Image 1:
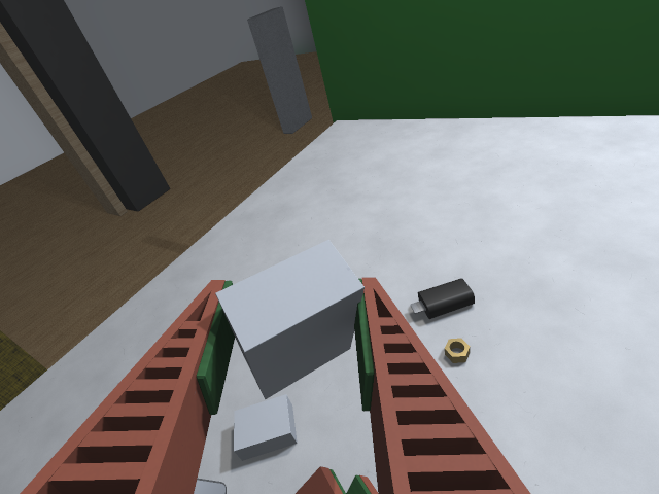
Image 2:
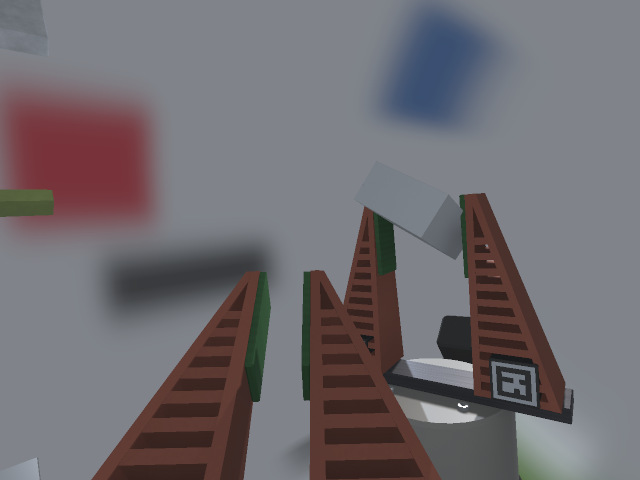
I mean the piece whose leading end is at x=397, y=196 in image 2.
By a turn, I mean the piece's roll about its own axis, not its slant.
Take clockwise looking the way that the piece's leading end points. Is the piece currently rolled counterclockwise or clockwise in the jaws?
Counterclockwise
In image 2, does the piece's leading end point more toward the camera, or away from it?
Toward
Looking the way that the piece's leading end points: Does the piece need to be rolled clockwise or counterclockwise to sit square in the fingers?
Clockwise
